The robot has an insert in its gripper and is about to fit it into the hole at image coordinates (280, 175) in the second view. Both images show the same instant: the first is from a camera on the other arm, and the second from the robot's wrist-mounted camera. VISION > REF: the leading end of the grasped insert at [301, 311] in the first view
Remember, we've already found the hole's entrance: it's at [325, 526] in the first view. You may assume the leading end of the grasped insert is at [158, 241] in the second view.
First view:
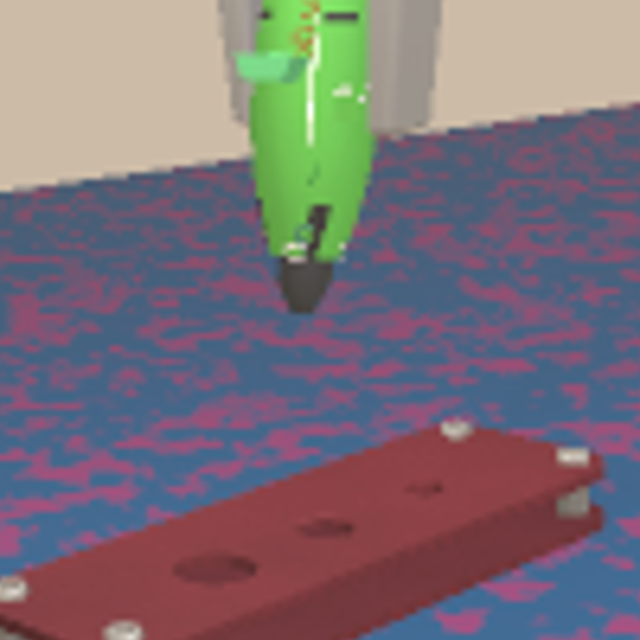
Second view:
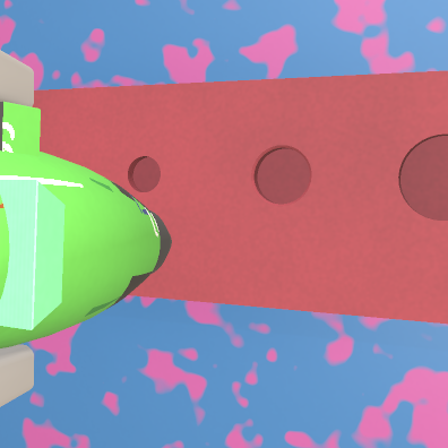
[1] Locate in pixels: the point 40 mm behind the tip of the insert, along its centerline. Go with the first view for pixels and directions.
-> [320, 32]
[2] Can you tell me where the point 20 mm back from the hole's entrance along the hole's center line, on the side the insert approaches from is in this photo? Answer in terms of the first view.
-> [322, 394]
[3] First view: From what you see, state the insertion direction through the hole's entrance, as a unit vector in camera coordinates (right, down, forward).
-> [0.06, 0.95, 0.30]
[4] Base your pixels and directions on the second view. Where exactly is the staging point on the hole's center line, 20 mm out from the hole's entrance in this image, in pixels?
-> [238, 166]
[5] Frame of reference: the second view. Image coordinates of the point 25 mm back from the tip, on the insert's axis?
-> [20, 244]
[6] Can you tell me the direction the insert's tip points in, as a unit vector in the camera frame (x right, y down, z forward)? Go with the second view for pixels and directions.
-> [0.57, 0.00, 0.82]
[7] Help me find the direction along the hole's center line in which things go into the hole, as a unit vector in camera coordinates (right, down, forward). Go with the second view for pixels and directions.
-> [0.47, 0.00, 0.88]
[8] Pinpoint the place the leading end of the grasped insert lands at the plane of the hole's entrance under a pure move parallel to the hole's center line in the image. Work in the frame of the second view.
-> [236, 239]
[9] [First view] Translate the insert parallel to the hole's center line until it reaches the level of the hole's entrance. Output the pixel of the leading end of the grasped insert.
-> [305, 501]
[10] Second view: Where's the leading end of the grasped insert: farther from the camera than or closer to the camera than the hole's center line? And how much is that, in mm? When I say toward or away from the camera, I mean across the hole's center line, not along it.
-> farther, 5.9 mm
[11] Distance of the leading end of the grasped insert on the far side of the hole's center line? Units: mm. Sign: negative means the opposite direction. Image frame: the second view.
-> 5.9
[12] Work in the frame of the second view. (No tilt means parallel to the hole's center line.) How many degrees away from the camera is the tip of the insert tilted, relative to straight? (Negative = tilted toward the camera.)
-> -7°
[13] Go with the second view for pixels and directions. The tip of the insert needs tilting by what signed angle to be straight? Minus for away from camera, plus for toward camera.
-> -7°
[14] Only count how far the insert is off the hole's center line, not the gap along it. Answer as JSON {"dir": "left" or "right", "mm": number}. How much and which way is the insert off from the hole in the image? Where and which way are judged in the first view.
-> {"dir": "left", "mm": 2.8}
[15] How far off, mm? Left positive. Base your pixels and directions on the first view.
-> 2.8 mm
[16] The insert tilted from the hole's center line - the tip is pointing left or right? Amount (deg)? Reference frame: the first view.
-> left, 5°
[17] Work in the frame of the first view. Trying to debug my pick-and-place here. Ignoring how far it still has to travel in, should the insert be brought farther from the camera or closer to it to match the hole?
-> Closer
